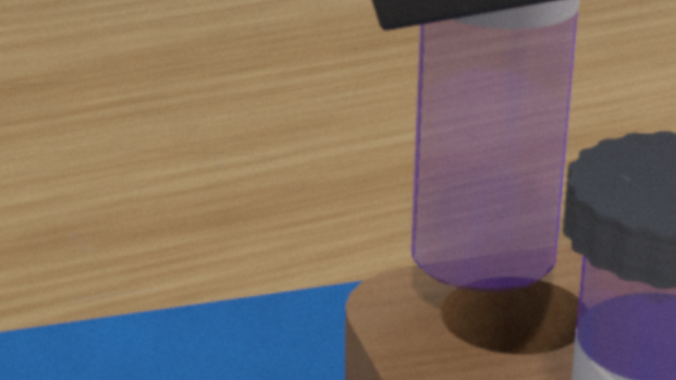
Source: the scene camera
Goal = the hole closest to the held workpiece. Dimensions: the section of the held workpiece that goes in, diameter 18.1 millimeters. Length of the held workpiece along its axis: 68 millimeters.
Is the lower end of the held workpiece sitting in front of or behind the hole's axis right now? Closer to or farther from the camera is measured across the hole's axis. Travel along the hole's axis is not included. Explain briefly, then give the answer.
Tip at (483, 260), hole at (515, 314)
Gap along the axis ≈ 6.7 mm
Pushed straight in, it lands at (480, 306)
Its miss has a component of 5.8 px away from the viewer
Scale that way ≈ 4.1 px/mm
Offset = 5.8 / 4.1 = 1.4 mm
So: behind

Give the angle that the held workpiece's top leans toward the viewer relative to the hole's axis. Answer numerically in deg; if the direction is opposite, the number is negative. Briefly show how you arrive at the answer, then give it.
Tip at (483, 260)
30 mm back along its center line: (498, 31)
If it were straight, that would be at (495, 33)
The difference has a component of 2.6 px away from the viewer
At about 3.34 px/mm, that's 2.6 / 3.34 = 0.8 mm
Its top leans asin(0.8 / 30) = 2° that way, so its tip points toward the viewer
So: -2

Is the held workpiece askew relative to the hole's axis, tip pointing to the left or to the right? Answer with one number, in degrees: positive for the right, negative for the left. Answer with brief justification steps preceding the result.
Tip at (483, 260)
30 mm back along its center line: (498, 31)
If it were straight, that would be at (495, 33)
The difference has a component of 2.5 px to the right
At about 8.66 px/mm, that's 2.5 / 8.66 = 0.3 mm
Its top leans asin(0.3 / 30) = 1° that way, so its tip points to the left
So: -1
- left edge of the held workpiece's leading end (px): (418, 255)
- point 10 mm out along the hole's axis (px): (519, 244)
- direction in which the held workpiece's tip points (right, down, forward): [-0.05, 0.86, 0.52]
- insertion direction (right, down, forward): [-0.04, 0.84, 0.54]
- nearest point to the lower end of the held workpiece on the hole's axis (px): (518, 267)
